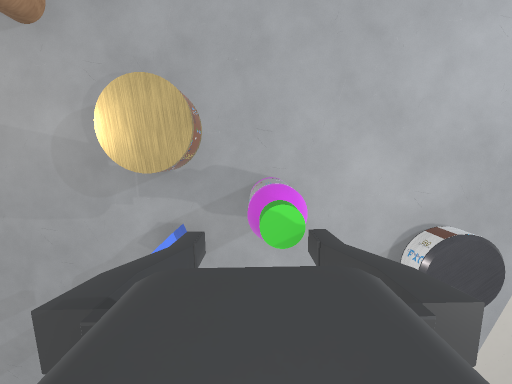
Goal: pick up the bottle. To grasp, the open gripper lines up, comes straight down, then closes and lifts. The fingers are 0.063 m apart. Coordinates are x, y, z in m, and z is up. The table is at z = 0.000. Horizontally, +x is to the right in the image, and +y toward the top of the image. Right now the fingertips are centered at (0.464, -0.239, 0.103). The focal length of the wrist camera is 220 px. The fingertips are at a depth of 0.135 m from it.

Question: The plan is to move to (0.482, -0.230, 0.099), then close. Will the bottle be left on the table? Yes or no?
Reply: No
